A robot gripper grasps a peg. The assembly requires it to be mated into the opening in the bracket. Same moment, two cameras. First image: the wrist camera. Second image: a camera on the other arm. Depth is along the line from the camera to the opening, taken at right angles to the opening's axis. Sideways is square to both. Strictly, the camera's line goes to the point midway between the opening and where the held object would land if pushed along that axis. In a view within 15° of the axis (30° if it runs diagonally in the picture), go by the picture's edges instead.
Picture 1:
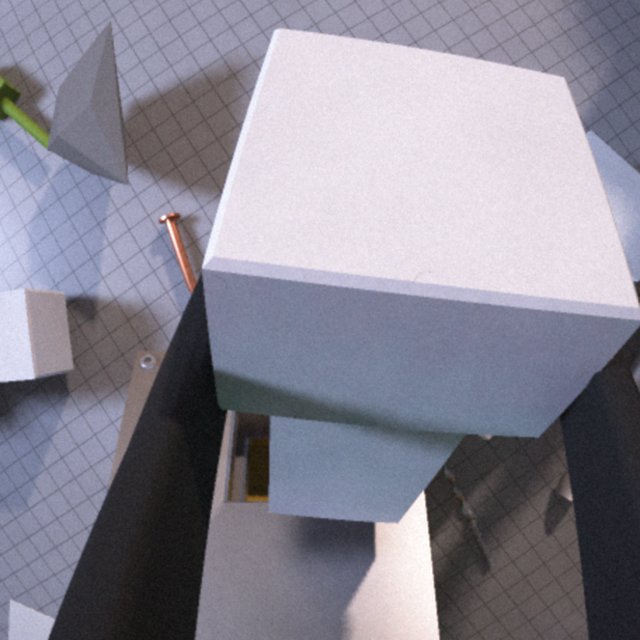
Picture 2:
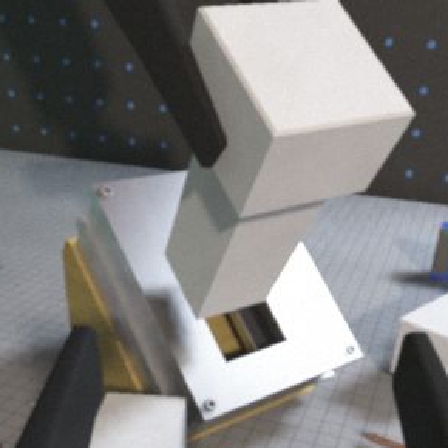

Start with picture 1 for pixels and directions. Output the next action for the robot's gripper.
Swing the peg's rear end 7° to the left and 8° further from the camera, pivoting on its tip. Twist it 4° anticlockwise, as seen from its rear end. Shift the peg 13.9 mm to the left and 16.8 mm further from the camera. Then guide it straight in.
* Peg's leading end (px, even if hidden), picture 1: (336, 461)
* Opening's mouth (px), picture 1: (287, 447)
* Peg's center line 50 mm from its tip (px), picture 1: (361, 379)
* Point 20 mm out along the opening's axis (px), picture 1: (280, 415)
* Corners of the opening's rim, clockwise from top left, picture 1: (235, 400), (344, 398), (347, 498), (226, 499)
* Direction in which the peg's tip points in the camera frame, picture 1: [-0.17, 0.64, 0.75]
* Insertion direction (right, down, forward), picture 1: [-0.02, 0.72, 0.69]
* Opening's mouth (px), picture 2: (240, 316)
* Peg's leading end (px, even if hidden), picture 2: (215, 278)
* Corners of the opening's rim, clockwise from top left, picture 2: (191, 291), (252, 275), (286, 339), (226, 361)
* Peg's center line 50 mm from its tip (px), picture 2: (246, 205)
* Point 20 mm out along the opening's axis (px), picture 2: (259, 296)
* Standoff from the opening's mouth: 18.0 mm
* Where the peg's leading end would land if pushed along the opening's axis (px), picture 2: (199, 297)
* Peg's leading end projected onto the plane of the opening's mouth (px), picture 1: (339, 487)
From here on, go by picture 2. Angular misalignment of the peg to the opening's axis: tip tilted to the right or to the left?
Right
